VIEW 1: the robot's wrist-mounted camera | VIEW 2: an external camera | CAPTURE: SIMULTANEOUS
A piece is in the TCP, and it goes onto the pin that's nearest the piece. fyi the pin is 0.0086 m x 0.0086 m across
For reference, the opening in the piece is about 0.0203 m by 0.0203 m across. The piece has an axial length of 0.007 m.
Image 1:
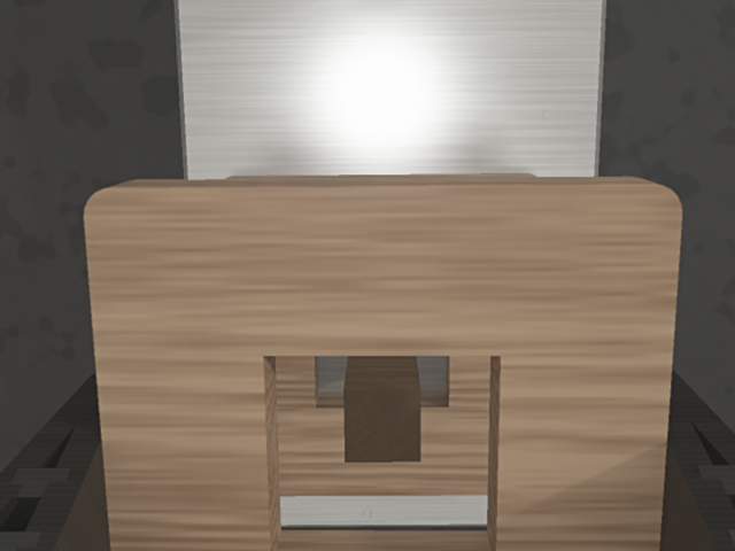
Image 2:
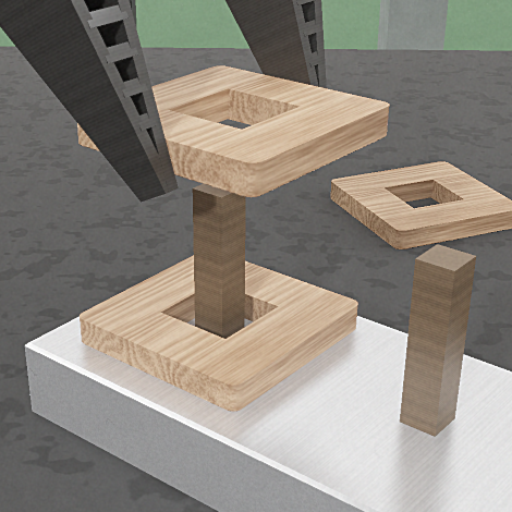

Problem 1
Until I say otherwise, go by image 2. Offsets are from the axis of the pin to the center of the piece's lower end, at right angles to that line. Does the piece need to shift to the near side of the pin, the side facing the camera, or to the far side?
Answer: far
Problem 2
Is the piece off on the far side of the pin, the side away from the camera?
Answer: No
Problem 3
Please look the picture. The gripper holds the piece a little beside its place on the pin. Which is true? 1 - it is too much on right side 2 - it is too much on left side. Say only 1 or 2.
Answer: 1
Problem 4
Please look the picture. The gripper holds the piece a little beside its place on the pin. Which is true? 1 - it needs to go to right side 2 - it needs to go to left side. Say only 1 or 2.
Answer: 2
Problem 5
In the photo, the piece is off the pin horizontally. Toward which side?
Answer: The right side
